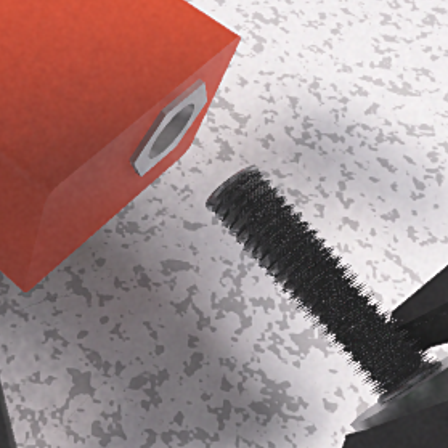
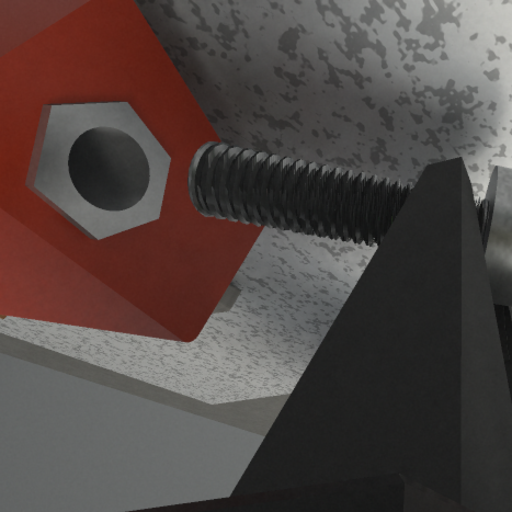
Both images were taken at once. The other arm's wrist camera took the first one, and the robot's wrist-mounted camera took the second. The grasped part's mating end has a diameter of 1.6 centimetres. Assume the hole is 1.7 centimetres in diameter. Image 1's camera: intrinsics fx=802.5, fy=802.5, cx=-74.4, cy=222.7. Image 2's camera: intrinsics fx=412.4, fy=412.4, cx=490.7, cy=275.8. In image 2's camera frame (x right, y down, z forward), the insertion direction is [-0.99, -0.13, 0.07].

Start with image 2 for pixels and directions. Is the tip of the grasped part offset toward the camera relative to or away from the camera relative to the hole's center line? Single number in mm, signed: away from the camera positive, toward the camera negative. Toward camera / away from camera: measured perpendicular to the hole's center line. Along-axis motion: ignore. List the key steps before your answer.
Image 2: tip at (209, 178), hole at (113, 170)
Image 1: tip at (230, 185), hole at (171, 131)
Let g be the gap along the axis, d the offset away from image 2's camera, and s the offset downward in image 2
s ≈ -0.6 mm
In image 2 it looks 14.8 mm out along the axis: 0.68 g + 0.73 d = 14.8
In image 1 it looks 19.1 mm out along the axis: 0.97 g + 0.01 d - 0.23 s = 19.1
Solving: g = 19.5 mm, d = 2.1 mm
Answer: 2.1
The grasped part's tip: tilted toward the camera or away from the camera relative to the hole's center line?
toward
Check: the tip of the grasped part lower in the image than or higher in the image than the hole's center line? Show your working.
Tip at (209, 178), hole at (113, 170)
Gap along the axis ≈ 19.5 mm
Pushed straight in, it lands at (122, 168)
Its miss has a component of 3.1 px up in the image
Scale that way ≈ 4.88 px/mm
Offset = 3.1 / 4.88 = 0.6 mm
Answer: higher
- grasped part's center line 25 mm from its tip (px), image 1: (302, 265)
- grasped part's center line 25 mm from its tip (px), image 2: (332, 203)
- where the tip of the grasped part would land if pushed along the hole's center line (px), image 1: (167, 138)
